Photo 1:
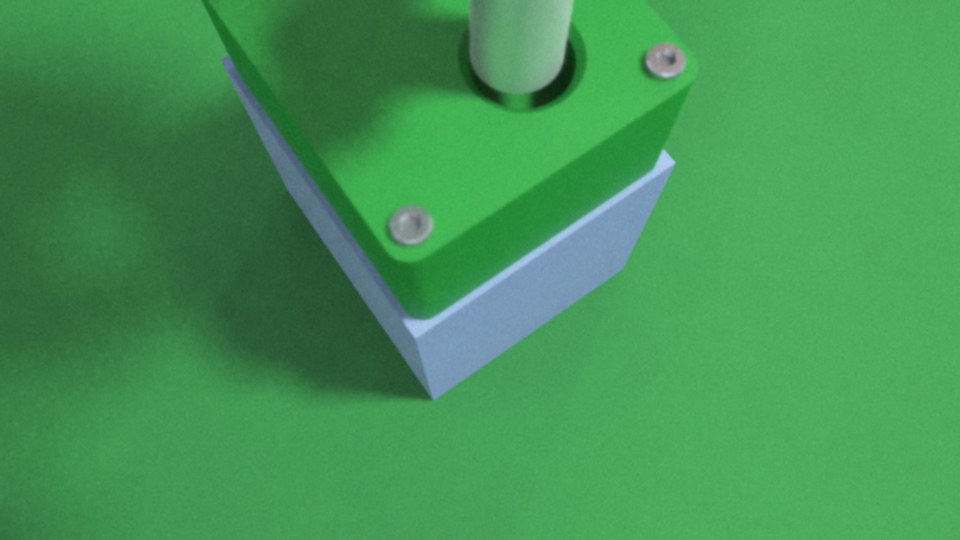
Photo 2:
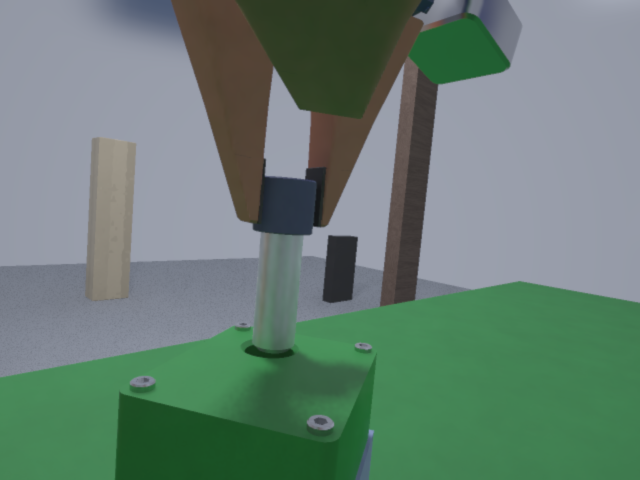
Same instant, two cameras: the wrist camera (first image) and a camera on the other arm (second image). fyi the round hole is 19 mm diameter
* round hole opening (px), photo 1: (522, 56)
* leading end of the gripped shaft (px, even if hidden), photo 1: (516, 58)
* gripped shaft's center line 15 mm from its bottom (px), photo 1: (520, 5)
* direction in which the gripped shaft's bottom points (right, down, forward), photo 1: [0.00, 0.32, 0.95]
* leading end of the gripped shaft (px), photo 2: (272, 347)
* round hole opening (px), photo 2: (269, 347)
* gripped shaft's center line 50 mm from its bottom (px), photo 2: (283, 216)
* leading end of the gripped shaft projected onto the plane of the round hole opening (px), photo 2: (272, 348)
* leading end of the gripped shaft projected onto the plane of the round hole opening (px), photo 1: (516, 59)
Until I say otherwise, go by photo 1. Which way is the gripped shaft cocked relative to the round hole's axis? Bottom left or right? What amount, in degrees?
0°
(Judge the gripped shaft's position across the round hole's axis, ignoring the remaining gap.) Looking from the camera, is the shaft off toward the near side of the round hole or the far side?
Near side
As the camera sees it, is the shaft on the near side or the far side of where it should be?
the near side
